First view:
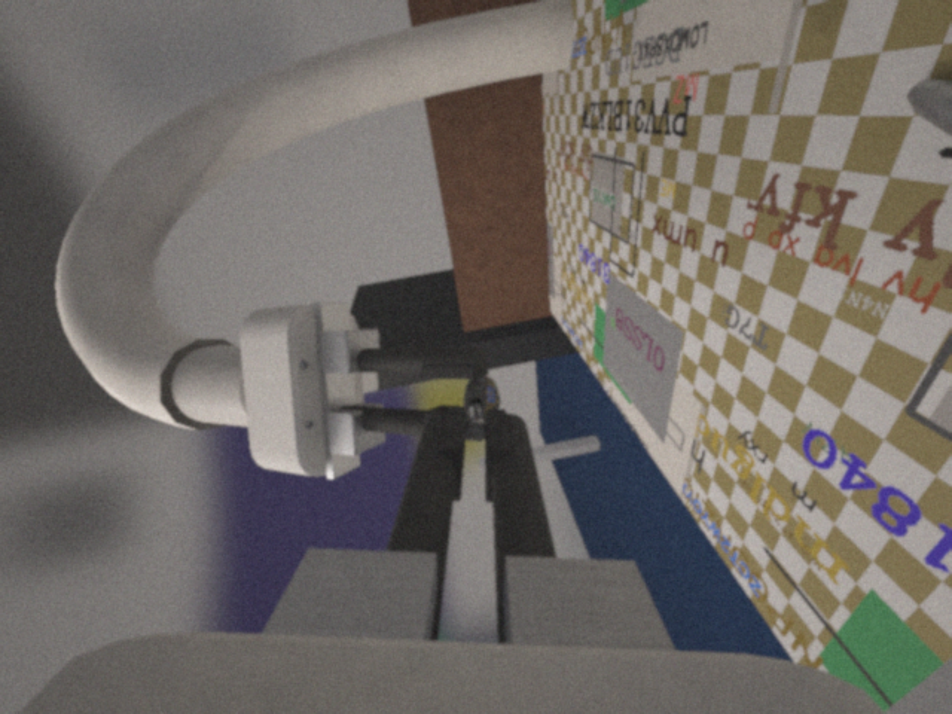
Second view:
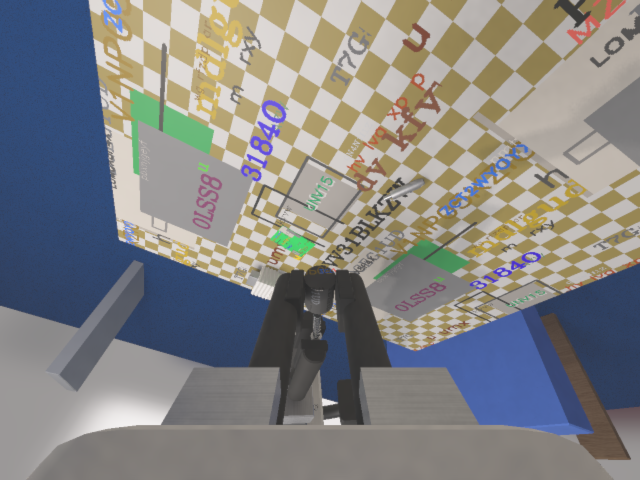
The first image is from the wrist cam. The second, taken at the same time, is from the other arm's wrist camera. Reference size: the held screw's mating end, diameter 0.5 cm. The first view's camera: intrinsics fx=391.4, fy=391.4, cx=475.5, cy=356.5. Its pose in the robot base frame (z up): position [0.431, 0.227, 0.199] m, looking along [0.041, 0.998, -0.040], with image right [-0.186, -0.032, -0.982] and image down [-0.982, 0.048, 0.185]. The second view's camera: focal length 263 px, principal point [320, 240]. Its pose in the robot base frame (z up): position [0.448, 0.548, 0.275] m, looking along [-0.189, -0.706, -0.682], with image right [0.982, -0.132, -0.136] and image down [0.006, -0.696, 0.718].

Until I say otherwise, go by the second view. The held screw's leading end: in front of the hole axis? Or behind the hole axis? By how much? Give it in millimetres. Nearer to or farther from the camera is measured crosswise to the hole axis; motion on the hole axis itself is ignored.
behind, 0.1 mm

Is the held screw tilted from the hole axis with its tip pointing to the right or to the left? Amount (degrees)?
0°

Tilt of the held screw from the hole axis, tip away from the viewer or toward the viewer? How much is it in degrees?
0°
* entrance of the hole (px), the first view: [476, 403]
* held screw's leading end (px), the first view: [476, 409]
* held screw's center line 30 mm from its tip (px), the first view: [475, 430]
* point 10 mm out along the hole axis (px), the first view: [476, 409]
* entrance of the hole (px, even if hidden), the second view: [317, 305]
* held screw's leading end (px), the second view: [317, 314]
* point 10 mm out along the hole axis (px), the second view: [317, 314]
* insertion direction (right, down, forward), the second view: [0.04, -0.74, -0.68]
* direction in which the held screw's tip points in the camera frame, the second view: [0.04, -0.74, -0.67]
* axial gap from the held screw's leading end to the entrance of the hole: 10.2 mm
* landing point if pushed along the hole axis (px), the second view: [317, 305]
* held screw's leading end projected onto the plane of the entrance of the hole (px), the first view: [476, 403]
